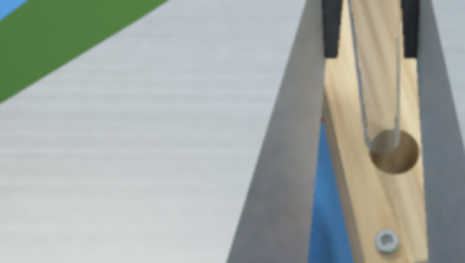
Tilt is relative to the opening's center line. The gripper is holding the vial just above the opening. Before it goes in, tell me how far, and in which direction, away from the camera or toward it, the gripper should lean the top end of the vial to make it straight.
10 degrees, away from the camera

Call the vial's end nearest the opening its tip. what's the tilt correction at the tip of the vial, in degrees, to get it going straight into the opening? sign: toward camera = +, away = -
+10°

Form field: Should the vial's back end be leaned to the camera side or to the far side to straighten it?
The back end should be leaned 10° to the far side.

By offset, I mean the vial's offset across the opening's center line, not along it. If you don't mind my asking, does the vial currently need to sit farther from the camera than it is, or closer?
closer

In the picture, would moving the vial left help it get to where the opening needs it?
No

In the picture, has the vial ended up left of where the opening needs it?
Yes
